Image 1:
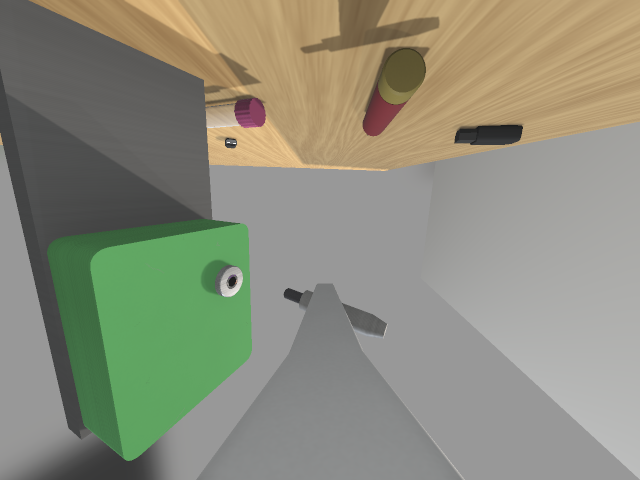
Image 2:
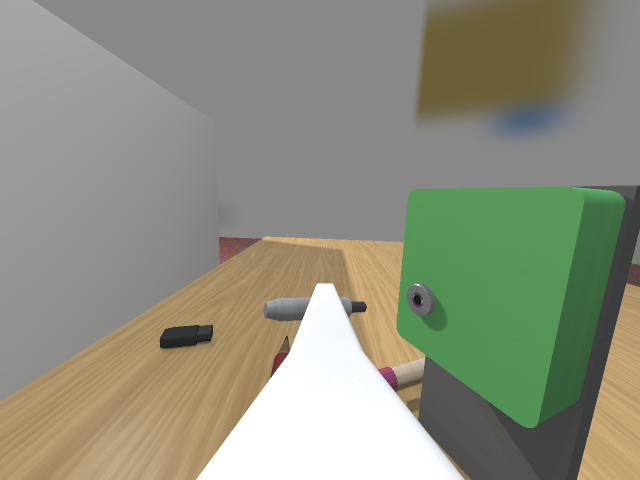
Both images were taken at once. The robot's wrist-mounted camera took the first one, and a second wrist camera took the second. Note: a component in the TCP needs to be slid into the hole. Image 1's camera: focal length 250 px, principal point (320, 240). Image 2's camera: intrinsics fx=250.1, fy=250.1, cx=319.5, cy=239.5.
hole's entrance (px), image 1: (232, 281)
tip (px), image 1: (285, 292)
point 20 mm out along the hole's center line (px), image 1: (260, 288)
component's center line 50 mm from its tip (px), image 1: (380, 329)
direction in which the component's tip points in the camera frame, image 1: [-0.89, -0.25, 0.38]
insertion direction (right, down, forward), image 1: [-0.90, -0.12, 0.41]
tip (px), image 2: (364, 306)
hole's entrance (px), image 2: (417, 300)
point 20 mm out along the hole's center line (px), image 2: (389, 305)
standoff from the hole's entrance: 34 mm
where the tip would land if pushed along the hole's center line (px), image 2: (413, 298)
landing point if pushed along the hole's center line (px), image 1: (235, 280)
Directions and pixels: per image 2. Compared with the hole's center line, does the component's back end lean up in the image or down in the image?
up
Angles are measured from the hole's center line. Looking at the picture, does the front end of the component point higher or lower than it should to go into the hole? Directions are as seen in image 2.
lower
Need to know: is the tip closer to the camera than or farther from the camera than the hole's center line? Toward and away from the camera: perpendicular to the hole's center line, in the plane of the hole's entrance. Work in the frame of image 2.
farther
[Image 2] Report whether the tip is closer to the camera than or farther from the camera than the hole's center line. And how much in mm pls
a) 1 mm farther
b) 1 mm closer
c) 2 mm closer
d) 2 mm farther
d
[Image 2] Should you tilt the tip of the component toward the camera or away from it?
toward
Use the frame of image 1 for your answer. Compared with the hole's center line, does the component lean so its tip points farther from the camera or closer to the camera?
closer
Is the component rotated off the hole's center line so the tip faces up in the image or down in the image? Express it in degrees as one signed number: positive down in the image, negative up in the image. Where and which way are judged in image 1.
-6
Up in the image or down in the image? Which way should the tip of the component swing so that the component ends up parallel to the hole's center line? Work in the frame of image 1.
down
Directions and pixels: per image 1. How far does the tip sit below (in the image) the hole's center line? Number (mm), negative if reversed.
-1
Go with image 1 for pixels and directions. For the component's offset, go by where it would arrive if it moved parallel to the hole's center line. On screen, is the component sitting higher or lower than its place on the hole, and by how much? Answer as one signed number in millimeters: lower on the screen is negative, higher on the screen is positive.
+1 mm
